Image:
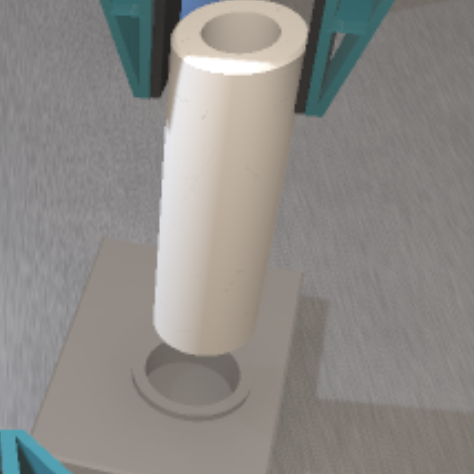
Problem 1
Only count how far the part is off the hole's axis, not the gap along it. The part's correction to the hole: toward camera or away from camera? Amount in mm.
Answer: Away from camera, 7.1 mm.
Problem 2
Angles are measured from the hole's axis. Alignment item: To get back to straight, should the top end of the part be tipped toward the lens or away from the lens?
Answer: The top end should be tipped 2° away from the lens.
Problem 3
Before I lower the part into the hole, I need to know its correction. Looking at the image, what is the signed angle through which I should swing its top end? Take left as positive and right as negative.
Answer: -4°
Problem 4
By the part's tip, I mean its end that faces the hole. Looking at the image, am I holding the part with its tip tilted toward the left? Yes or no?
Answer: No
